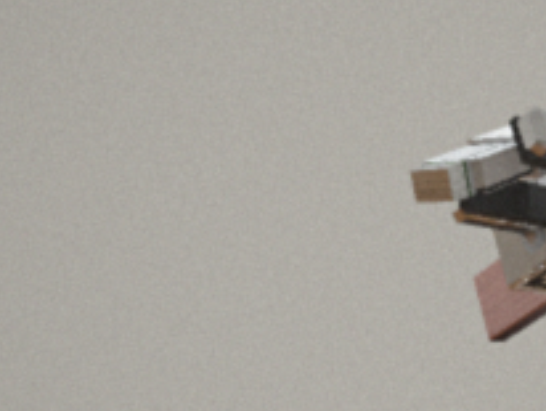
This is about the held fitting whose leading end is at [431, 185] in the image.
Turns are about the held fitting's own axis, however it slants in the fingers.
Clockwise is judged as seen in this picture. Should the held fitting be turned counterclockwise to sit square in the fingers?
yes

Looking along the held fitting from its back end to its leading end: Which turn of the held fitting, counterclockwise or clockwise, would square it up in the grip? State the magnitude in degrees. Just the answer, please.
clockwise, 30°

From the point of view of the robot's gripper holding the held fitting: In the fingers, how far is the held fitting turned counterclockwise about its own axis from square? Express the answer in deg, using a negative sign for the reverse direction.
30
